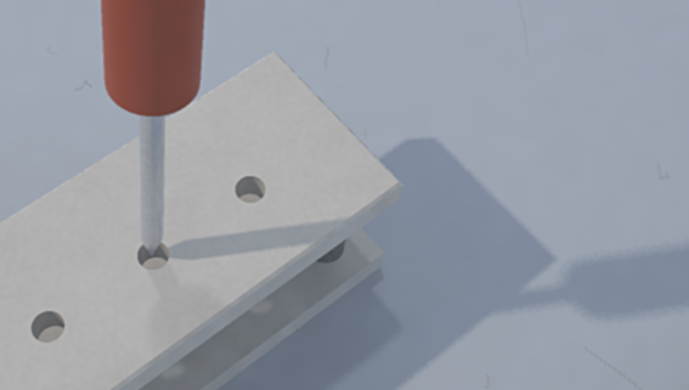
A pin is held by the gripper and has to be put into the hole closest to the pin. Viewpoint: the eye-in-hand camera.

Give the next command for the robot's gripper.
Tilt the pin's upper end 5.0° left and 6.2° closer to the camera, pivoting on its tip. Then slide it straight in.
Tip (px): (151, 254)
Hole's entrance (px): (153, 255)
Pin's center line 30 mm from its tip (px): (152, 75)
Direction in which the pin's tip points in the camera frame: [-0.09, 0.63, 0.77]

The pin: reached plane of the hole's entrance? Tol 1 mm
Yes
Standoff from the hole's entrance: 0 mm
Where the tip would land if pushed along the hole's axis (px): (151, 254)
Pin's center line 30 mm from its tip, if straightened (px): (127, 108)
